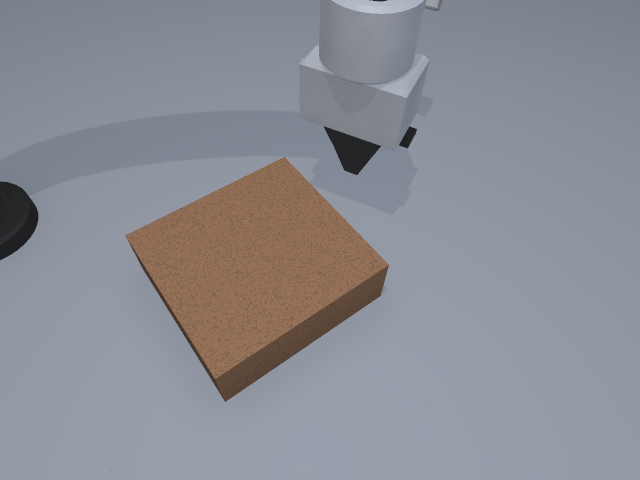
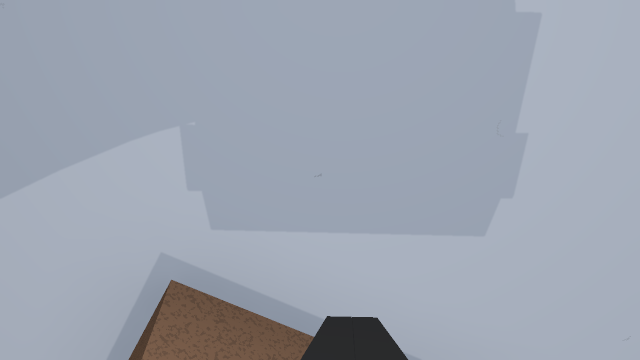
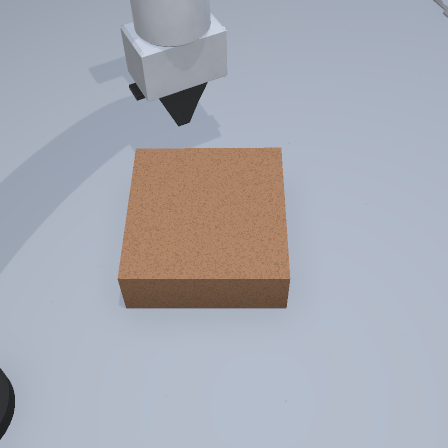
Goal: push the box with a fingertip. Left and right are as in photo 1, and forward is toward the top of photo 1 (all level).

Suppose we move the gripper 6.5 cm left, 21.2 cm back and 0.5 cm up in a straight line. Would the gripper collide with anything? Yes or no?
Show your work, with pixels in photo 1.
Path of the gripper's tip: [352, 170] to [270, 386]
Height above the table: 4.3 cm to 4.8 cm
After 4.9 cm, a finger hits the box at [327, 202].
Answer: Yes
